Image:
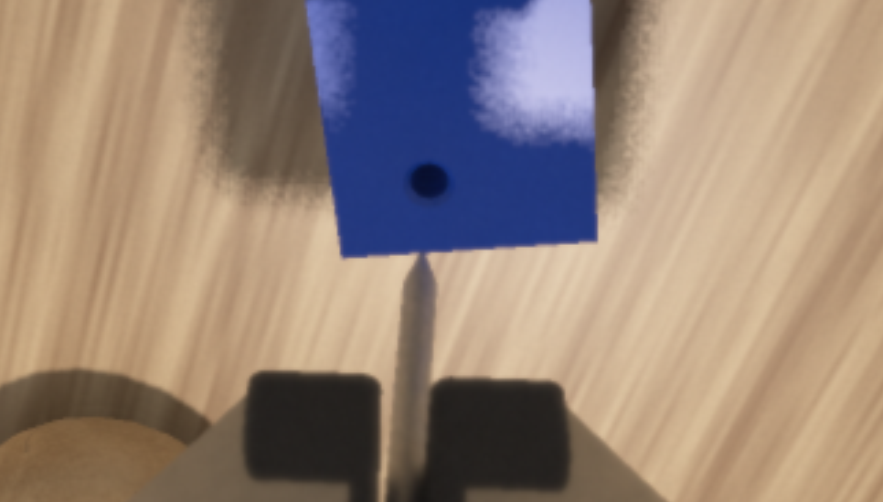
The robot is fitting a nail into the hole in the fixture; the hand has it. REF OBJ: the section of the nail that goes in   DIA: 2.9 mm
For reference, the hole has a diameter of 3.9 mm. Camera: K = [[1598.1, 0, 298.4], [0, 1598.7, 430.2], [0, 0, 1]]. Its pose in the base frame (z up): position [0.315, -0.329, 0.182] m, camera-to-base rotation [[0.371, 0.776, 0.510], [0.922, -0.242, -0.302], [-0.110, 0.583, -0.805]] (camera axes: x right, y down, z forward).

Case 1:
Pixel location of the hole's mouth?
x=429, y=184

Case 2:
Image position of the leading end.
x=422, y=252

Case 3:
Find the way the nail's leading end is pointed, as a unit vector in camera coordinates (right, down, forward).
[0.10, -0.71, 0.69]

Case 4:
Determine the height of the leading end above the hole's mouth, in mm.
25.1

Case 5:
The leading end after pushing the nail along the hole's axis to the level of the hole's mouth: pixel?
x=434, y=127

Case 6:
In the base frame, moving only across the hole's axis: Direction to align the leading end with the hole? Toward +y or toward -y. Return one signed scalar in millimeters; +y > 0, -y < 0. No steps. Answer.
-2.6

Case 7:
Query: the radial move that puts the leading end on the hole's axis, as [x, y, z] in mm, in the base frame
[5.7, -2.6, 0.0]

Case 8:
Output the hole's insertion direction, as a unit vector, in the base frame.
[0.00, 0.00, -1.00]

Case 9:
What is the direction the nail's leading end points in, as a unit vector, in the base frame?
[-0.16, 0.06, -0.99]

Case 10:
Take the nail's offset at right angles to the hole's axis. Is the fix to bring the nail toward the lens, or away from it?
Away from the lens, 6.2 mm.

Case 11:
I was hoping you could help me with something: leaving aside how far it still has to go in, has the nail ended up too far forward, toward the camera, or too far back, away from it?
forward

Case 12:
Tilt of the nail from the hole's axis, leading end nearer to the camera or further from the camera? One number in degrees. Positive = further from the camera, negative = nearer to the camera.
-10

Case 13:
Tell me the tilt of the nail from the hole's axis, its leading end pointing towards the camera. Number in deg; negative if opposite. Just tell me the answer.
+10
